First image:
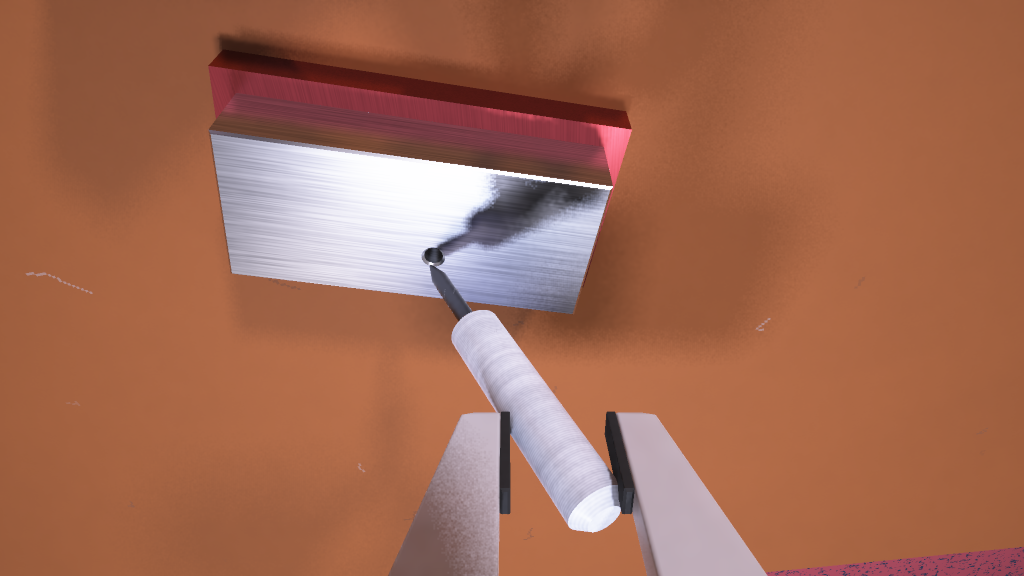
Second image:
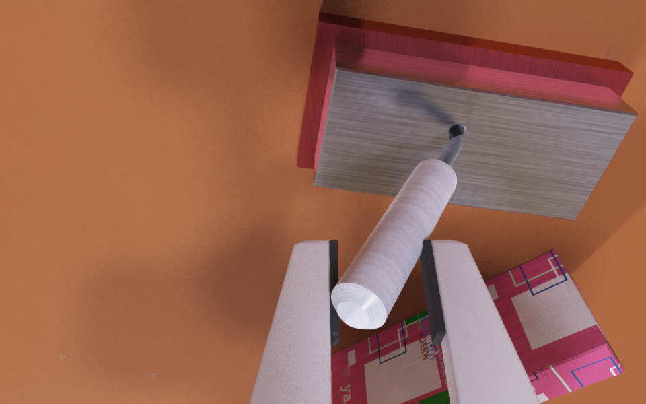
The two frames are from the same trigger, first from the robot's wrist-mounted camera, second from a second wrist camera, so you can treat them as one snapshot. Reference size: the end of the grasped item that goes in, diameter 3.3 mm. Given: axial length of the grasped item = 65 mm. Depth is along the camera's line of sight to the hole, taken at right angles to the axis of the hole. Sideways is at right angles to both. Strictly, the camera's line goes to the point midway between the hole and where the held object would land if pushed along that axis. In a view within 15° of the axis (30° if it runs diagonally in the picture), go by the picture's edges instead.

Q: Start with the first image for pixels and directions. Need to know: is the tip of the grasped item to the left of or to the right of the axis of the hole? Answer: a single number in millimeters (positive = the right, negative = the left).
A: -0.4
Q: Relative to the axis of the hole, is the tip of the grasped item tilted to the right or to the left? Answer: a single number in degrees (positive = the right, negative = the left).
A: -27
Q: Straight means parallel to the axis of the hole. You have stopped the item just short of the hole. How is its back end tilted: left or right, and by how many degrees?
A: Right, 27°
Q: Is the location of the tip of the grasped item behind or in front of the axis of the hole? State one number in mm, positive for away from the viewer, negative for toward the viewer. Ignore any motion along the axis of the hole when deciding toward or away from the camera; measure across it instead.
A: 0.5
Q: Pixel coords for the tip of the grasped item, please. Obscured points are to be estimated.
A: [430, 265]
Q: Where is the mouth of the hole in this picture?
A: [433, 257]
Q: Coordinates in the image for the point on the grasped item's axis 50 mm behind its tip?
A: [551, 442]
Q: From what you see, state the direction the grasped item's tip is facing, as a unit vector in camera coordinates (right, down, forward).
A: [-0.46, -0.58, 0.67]
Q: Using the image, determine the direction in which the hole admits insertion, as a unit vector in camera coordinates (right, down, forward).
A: [0.00, -0.66, 0.75]
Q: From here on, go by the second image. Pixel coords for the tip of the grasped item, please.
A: [461, 135]
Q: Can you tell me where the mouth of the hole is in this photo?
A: [456, 132]
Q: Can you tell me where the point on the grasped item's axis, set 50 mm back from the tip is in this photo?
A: [387, 257]
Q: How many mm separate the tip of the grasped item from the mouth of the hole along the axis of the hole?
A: 2.2 mm
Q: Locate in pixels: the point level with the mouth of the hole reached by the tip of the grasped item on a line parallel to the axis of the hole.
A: [459, 130]
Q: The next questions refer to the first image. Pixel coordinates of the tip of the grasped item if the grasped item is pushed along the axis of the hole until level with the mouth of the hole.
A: [431, 258]
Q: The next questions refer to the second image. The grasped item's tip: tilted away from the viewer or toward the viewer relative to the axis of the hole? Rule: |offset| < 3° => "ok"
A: away
